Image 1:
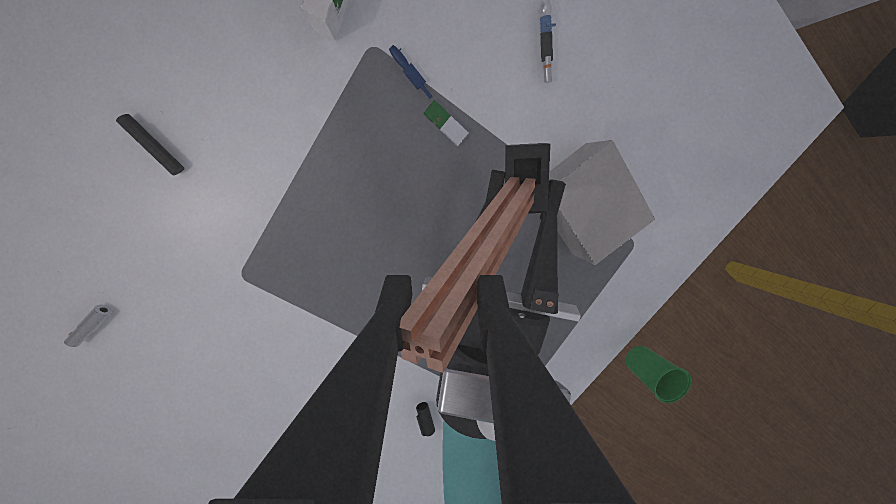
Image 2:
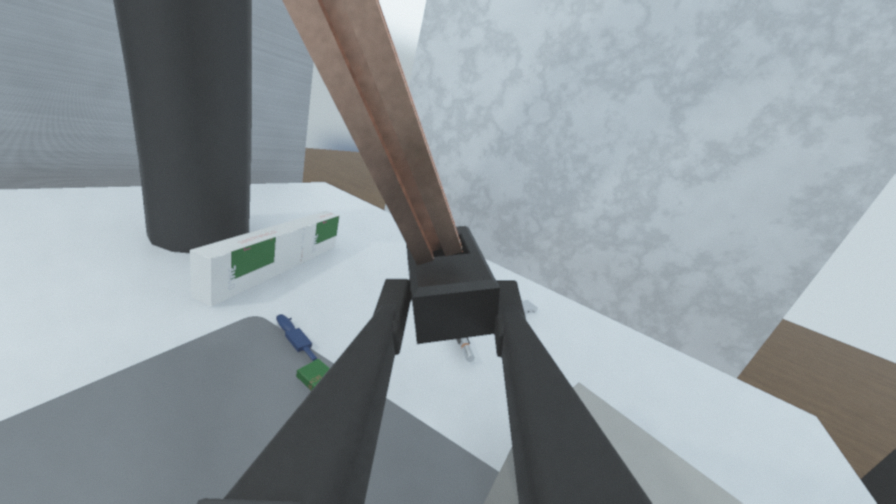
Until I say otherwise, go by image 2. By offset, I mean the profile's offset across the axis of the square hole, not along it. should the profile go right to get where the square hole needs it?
yes

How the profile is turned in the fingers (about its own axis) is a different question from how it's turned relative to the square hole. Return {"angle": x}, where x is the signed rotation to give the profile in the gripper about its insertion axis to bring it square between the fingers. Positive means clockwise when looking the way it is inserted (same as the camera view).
{"angle": 4}

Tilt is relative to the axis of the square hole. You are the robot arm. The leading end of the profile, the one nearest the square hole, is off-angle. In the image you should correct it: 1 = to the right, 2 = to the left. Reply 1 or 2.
2

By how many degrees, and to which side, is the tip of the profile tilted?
15° to the right

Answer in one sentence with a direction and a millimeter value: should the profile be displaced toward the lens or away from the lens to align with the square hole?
It should be displaced 10 mm away from the lens.

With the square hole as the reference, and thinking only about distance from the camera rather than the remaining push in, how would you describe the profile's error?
Closer to the camera than the target

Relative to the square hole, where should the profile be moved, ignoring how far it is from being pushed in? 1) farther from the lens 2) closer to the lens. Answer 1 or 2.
1

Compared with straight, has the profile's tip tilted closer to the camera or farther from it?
Farther from the camera.

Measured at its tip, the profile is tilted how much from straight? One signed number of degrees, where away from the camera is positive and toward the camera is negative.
+15°
